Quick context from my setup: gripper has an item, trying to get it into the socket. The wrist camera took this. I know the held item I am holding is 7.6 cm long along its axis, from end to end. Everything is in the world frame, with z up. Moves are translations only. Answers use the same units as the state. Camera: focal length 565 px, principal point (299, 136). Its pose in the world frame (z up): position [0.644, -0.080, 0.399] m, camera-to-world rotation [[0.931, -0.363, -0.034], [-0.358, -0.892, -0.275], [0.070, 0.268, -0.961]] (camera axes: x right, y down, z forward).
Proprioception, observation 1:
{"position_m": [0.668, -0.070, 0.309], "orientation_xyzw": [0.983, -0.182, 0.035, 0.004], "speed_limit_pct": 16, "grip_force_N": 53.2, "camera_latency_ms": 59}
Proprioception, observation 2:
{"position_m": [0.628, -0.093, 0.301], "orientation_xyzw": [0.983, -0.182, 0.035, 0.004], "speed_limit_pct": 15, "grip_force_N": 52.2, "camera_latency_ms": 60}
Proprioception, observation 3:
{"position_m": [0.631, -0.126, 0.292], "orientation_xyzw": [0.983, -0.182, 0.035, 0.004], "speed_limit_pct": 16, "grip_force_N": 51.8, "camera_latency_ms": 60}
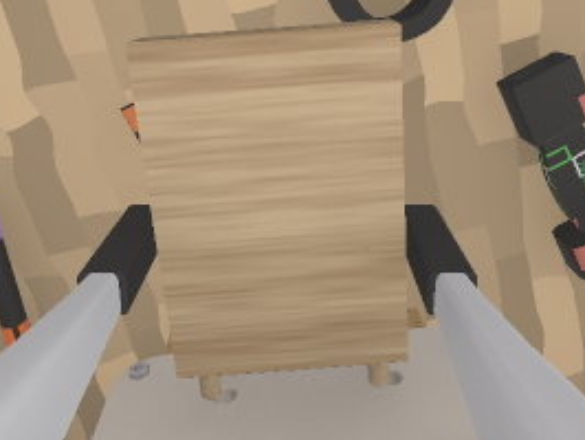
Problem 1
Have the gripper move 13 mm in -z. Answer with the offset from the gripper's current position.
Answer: [0.000, 0.000, -0.013]

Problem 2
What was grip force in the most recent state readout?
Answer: 51.8 N

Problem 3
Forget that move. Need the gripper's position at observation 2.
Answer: [0.628, -0.093, 0.301]

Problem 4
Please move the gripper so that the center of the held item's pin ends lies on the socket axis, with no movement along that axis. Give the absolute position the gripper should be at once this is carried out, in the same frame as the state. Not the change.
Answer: [0.634, -0.127, 0.291]
